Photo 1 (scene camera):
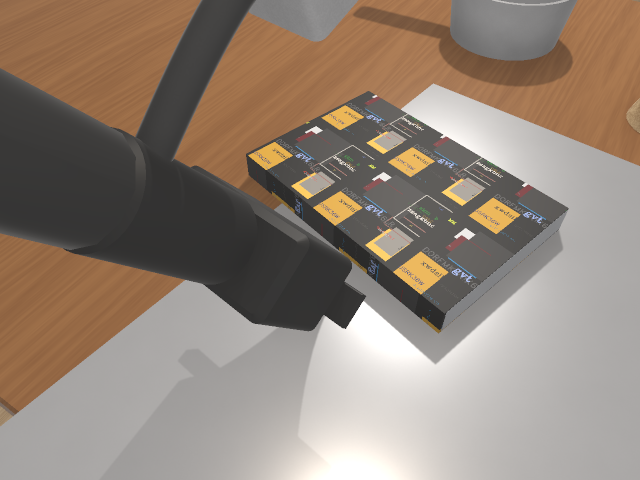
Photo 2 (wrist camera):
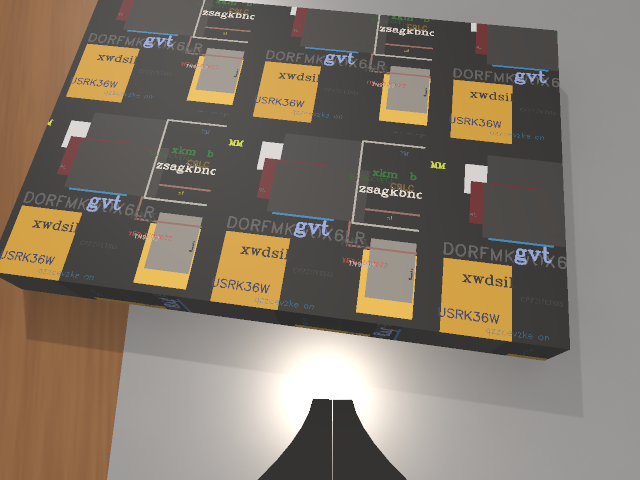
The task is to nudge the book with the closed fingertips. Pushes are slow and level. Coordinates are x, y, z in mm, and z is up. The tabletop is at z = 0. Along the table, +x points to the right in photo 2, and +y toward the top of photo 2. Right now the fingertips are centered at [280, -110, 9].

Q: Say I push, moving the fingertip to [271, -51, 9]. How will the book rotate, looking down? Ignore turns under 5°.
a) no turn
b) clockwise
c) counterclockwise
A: a

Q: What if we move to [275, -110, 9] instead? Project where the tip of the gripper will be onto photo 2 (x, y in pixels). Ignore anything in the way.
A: [316, 413]
